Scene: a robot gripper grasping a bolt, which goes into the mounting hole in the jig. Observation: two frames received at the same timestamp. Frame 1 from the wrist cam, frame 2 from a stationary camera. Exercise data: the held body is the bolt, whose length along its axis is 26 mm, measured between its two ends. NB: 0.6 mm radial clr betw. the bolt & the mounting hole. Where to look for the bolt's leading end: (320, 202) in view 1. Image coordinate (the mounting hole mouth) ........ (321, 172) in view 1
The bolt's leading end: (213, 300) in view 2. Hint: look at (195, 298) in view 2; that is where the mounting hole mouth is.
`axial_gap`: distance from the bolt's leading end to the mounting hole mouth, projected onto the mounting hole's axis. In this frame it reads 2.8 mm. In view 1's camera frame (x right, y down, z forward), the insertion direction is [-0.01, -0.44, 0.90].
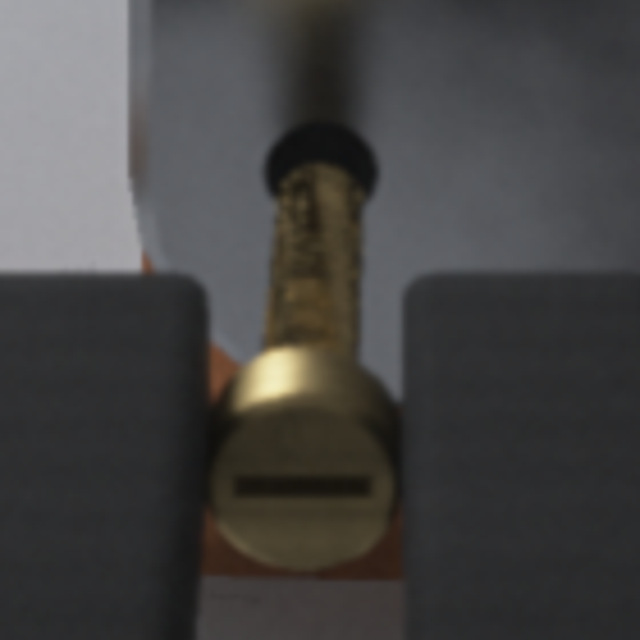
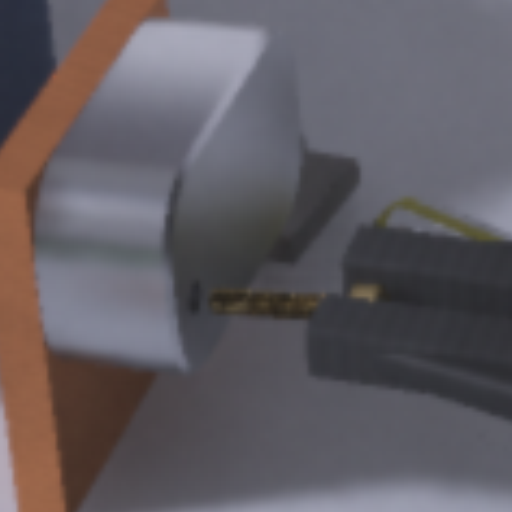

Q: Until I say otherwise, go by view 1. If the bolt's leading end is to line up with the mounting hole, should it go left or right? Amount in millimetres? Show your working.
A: Tip at (320, 202), mounting hole at (321, 172)
Gap along the axis ≈ 2.8 mm
Pushed straight in, it lands at (321, 172)
Its miss has a component of 0.2 px left
Scale that way ≈ 22.01 px/mm
Offset = 0.2 / 22.01 = 0.0 mm
Final answer: 0.0 mm

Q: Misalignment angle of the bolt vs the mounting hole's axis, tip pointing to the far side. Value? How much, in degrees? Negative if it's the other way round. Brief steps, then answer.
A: If it were straight, the bolt would be seen about 28° from end-on
It's seen about 25° from end-on
Its tail end leans 28 - 25 = 3° to the near side, so its tip points to the far side
Final answer: 3

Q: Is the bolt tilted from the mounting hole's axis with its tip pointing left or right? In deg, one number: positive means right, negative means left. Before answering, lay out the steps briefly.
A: Tip at (320, 202)
20 mm back along its center line: (307, 414)
If it were straight, that would be at (318, 444)
The difference has a component of 11.3 px left
At about 25.54 px/mm, that's 11.3 / 25.54 = 0.4 mm
Its tail end leans asin(0.4 / 20) = 1° that way, so its tip points right
Final answer: 1
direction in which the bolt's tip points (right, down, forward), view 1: [0.01, -0.38, 0.92]
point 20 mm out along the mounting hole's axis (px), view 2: (328, 313)
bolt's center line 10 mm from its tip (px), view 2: (278, 305)
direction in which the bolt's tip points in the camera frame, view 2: [-0.89, 0.01, 0.45]
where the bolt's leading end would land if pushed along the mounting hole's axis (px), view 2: (195, 298)

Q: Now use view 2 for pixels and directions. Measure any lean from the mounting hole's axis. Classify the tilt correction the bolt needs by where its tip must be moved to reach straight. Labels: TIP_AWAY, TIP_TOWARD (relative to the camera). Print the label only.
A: TIP_TOWARD

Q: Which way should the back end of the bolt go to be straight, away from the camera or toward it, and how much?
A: Away from the camera, 3 degrees.
